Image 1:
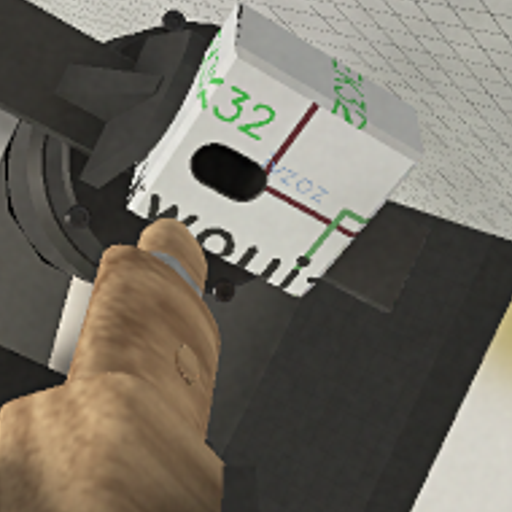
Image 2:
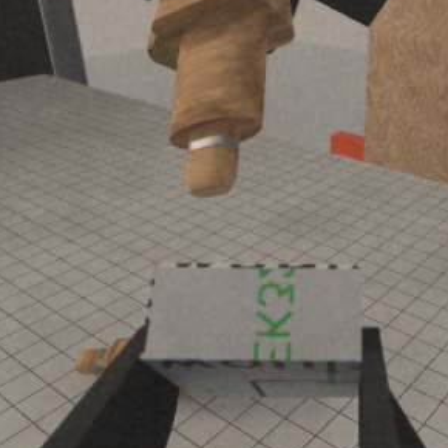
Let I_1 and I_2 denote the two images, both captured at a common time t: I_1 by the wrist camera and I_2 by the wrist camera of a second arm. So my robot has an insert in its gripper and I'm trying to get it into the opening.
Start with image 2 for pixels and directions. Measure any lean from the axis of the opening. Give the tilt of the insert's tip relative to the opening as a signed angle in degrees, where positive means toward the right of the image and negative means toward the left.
+2°
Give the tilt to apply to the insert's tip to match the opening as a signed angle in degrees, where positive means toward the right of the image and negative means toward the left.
-2°
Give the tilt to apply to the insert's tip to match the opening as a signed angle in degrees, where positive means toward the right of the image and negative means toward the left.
-2°
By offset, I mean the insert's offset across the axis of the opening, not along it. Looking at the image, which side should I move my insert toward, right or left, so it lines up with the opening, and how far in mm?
Right, 6.3 mm
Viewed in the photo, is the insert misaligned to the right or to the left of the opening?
Left
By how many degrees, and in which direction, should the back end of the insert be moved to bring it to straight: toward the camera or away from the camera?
8°, away from the camera
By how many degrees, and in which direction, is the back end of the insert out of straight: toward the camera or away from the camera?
8°, toward the camera
